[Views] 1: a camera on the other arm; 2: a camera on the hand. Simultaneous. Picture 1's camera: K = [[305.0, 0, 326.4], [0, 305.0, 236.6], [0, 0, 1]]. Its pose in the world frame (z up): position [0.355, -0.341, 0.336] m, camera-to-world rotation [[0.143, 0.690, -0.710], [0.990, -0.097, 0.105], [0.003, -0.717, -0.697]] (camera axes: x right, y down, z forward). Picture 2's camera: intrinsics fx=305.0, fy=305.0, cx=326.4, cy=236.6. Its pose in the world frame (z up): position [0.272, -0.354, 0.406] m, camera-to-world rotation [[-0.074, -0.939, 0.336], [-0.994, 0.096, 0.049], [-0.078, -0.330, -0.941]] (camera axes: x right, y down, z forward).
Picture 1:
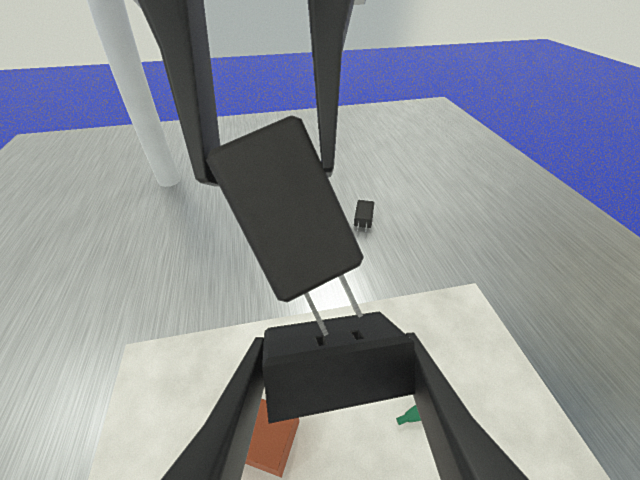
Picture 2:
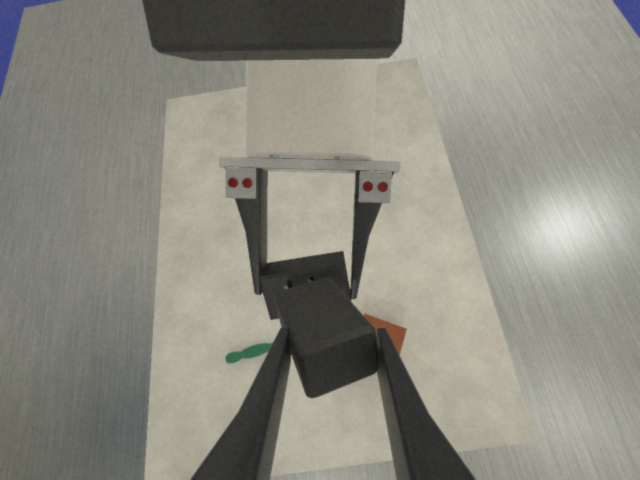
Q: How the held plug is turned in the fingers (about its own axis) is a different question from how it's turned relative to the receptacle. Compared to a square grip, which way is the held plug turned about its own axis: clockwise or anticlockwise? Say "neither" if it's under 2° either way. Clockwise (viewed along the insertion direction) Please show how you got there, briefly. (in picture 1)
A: Across its tip, its midline runs from (323, 333) to (360, 313)
Square in the fingers, that would run from (323, 331) to (361, 314)
So it's rolled about 9° anticlockwise
=> Anticlockwise

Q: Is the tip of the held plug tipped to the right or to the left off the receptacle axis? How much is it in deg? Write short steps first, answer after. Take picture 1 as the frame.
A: Tip at (342, 323)
50 mm back along its center line: (276, 185)
If it were straight, that would be at (329, 172)
The difference has a component of 53.8 px to the left
At about 3.16 px/mm, that's 53.8 / 3.16 = 17.0 mm
Its tail end leans asin(17.0 / 50) = 20° that way, so its tip points to the right
=> 20° right

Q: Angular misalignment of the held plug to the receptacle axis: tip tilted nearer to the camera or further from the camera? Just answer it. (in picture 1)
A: Further

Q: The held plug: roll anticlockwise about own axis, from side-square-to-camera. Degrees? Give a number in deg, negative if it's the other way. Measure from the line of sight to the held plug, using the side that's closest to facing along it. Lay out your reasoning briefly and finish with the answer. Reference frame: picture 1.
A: Across its tip, its midline runs from (323, 333) to (360, 313)
Square to the camera, that would run from (323, 332) to (361, 313)
So it's rolled about 2° anticlockwise
=> 2
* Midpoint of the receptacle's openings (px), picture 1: (339, 337)
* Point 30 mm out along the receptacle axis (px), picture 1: (331, 250)
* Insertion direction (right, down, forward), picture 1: [0.08, 0.99, 0.09]
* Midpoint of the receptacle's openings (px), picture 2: (301, 284)
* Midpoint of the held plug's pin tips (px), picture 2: (297, 287)
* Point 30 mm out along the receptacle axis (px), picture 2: (295, 316)
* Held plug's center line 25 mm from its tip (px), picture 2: (310, 309)
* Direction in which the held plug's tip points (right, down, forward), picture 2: [-0.33, -0.26, 0.91]
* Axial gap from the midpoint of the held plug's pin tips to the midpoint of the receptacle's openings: 5.3 mm
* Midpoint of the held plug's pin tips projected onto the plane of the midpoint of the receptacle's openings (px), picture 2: (298, 282)
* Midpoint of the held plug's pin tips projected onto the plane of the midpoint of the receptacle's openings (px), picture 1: (343, 338)

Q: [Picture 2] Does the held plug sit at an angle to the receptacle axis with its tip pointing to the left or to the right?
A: Left
